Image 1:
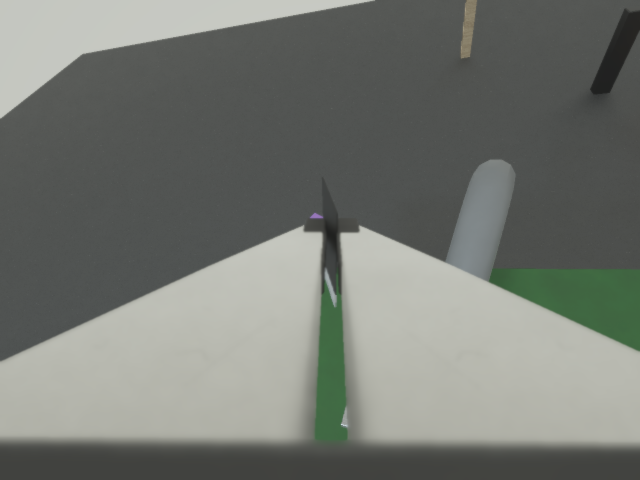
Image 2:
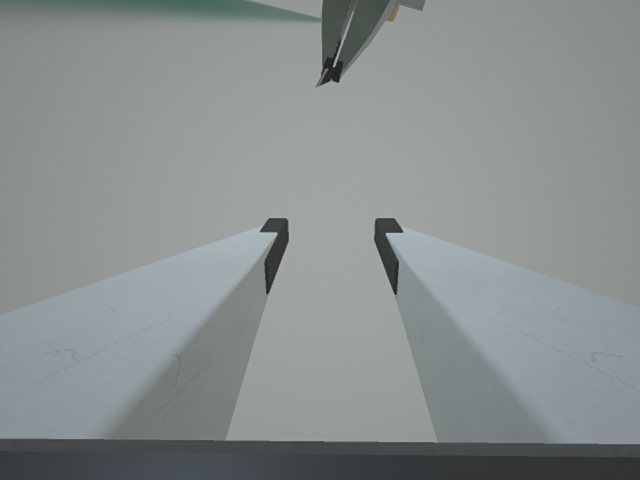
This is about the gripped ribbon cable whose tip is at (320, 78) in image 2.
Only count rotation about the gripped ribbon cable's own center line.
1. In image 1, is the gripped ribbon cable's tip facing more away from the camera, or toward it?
Away

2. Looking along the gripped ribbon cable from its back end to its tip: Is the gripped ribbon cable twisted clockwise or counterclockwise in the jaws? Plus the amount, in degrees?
Counterclockwise, 16.2°
